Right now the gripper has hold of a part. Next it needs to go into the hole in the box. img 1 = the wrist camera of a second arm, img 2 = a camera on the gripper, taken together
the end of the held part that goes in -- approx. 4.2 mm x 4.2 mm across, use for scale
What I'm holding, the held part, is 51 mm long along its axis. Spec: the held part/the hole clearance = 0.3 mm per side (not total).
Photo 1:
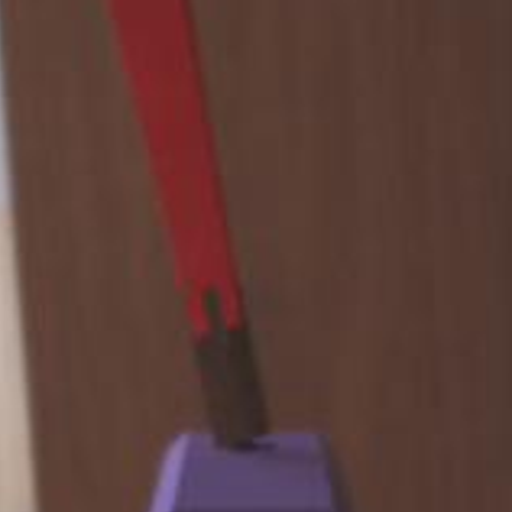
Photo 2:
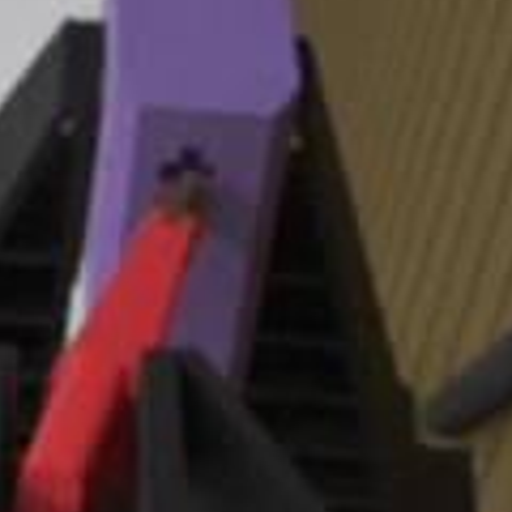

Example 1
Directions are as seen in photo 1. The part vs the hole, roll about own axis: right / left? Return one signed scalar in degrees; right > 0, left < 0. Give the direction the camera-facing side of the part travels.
-4
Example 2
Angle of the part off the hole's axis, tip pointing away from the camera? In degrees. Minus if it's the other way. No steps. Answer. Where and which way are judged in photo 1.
-10
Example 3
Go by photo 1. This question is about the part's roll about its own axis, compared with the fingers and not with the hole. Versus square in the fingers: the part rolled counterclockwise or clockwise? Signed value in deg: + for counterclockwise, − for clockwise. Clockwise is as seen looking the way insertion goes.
-10
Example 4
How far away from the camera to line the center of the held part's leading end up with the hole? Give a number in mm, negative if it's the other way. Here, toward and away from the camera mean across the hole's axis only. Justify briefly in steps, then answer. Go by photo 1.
Photo 1: tip at (243, 440), hole at (246, 446)
Photo 2: tip at (185, 194), hole at (190, 174)
Let g be the gap along the axis, d the offset away from photo 1's camera, and s the offset to the right in photo 1
s ≈ -0.2 mm
In photo 1 it looks 0.4 mm out along the axis: 0.98 g + 0.2 d = 0.4
In photo 2 it looks 1.5 mm out along the axis: 0.54 g - 0.83 d + 0.15 s = 1.5
Solving: g = 0.7 mm, d = -1.4 mm
=> 1.4
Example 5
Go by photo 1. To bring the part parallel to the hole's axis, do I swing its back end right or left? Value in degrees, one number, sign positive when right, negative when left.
12
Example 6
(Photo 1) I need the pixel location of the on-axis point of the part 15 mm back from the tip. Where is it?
(199, 234)
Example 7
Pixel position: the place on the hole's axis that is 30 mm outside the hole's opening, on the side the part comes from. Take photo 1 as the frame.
(245, 3)
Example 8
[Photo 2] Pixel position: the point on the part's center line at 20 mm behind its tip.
(139, 304)
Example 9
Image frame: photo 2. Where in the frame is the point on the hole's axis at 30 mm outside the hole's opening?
(205, 425)
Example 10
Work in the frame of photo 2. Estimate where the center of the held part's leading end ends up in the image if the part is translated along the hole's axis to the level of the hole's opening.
(185, 189)
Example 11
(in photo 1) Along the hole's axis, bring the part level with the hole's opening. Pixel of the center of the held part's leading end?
(243, 450)
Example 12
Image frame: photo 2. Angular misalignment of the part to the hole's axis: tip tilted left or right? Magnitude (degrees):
10° right
